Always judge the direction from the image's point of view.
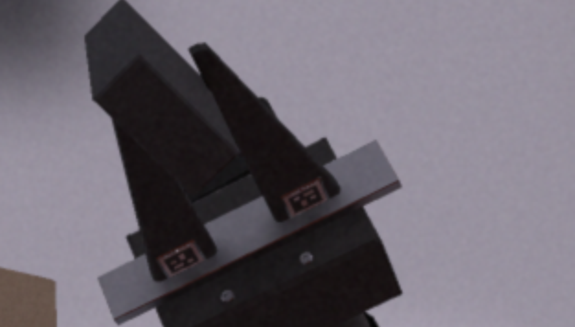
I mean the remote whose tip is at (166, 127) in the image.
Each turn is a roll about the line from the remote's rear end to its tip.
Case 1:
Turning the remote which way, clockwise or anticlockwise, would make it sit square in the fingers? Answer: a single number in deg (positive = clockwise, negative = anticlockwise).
17.7
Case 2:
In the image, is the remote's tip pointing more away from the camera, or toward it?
toward
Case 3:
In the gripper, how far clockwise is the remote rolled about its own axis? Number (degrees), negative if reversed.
-17.7
